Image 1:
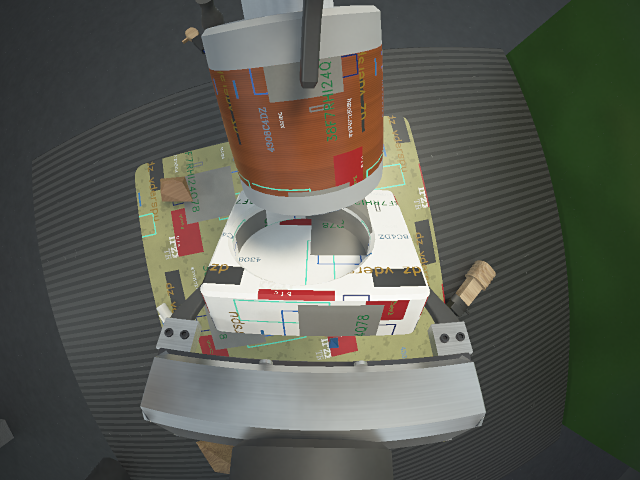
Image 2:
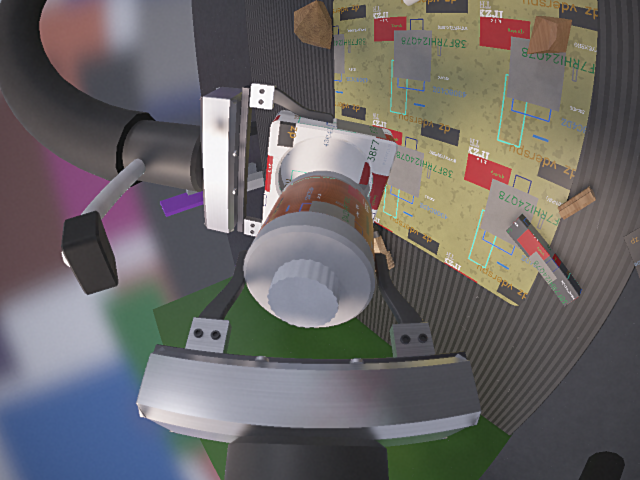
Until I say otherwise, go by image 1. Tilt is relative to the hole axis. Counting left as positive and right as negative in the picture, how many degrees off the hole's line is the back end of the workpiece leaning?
6.7°
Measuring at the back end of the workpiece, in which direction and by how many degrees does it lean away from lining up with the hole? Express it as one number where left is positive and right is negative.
+6.7°
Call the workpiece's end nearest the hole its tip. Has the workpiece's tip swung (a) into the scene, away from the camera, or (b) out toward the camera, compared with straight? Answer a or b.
a
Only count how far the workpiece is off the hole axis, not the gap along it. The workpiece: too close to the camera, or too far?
Too far
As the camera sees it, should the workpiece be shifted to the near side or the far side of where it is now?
the near side
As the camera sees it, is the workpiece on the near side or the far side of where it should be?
the far side
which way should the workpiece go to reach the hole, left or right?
left
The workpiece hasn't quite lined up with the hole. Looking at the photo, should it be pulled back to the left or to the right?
It should be pulled back to the left.
